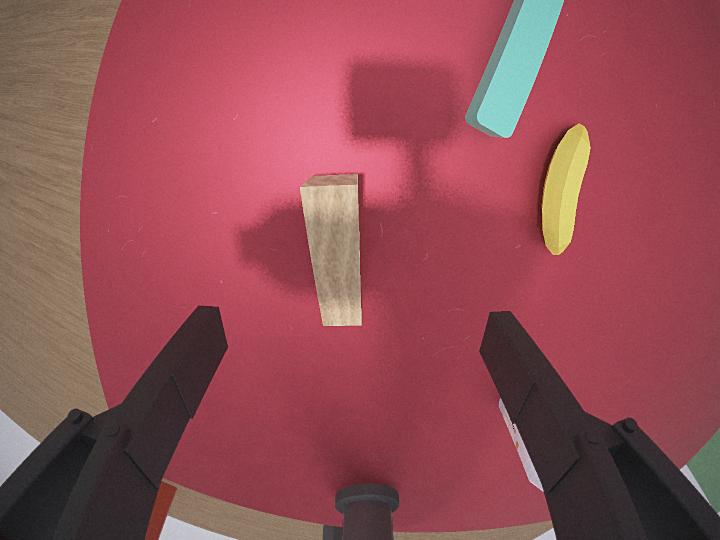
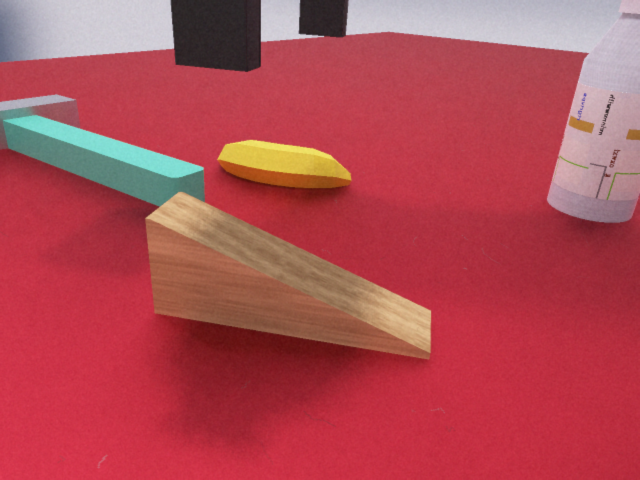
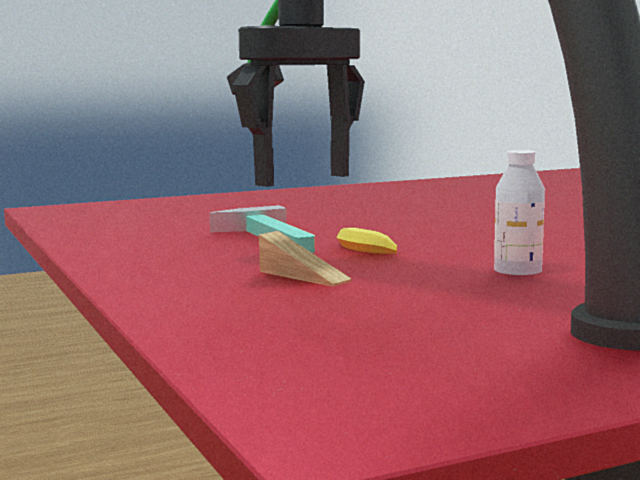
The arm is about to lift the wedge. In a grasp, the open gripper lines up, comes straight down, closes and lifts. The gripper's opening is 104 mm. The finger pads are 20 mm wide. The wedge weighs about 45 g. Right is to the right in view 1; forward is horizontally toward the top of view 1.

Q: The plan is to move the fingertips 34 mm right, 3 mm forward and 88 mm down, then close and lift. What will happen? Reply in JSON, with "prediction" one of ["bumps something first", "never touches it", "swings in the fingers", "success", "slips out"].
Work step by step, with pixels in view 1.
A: Open fingertips: [325, 244] and [485, 248]
Their height above the table: 17 mm
Way in: a finger hits the wedge at [307, 236].
Answer: {"prediction": "bumps something first"}
